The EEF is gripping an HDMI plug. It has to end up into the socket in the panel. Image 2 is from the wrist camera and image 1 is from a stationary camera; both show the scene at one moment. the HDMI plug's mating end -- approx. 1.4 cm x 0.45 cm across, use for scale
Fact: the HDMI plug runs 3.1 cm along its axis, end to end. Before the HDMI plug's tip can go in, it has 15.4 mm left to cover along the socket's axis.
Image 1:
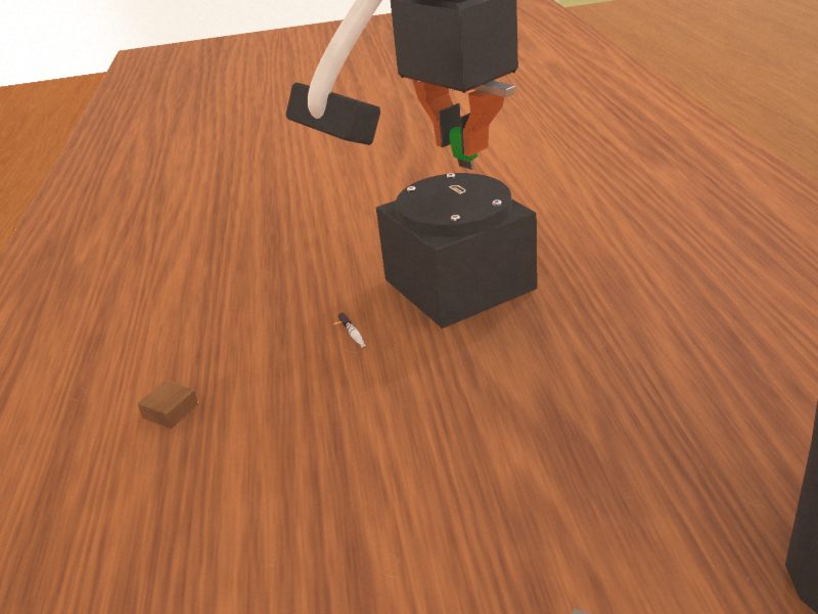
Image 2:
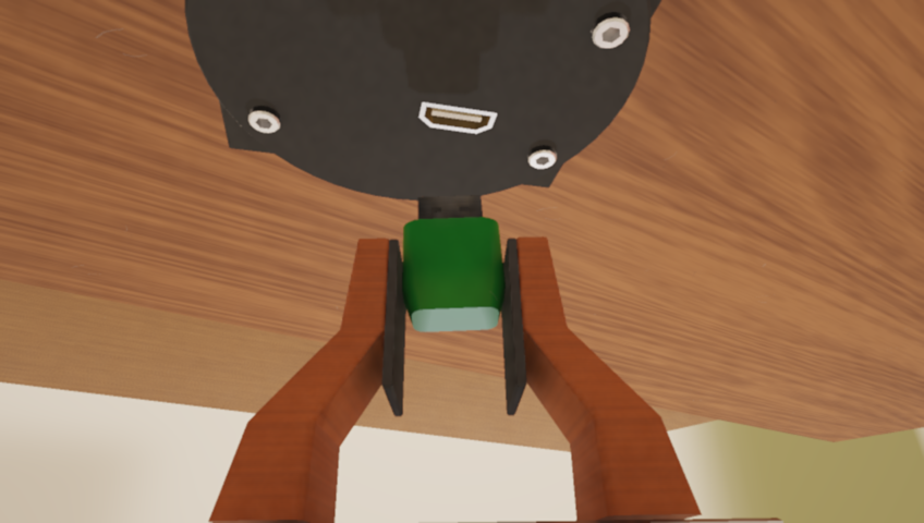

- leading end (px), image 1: (467, 166)
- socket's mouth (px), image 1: (458, 188)
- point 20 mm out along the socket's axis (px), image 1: (456, 165)
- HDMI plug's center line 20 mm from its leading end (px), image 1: (462, 143)
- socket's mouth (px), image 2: (456, 119)
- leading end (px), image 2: (449, 202)
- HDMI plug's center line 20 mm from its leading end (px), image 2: (453, 273)
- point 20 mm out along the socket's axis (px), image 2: (457, 192)
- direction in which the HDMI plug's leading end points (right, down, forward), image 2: [-0.04, -0.81, 0.59]
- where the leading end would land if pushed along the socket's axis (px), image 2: (449, 148)
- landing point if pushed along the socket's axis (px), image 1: (468, 185)
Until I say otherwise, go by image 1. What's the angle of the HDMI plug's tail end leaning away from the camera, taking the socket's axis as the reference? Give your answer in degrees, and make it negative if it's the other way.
-5
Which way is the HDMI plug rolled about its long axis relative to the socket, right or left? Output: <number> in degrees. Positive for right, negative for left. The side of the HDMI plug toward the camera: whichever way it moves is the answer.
12
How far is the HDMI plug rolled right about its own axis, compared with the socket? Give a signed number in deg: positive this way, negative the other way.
12
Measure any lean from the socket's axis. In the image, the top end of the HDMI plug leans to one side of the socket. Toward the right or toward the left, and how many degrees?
Toward the left, 7°
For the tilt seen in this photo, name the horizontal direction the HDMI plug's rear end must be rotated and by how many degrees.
Right, 7°
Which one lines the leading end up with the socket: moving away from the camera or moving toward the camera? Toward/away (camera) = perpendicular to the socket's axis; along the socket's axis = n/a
toward
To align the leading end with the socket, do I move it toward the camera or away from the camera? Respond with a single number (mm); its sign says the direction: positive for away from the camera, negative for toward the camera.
-5.6
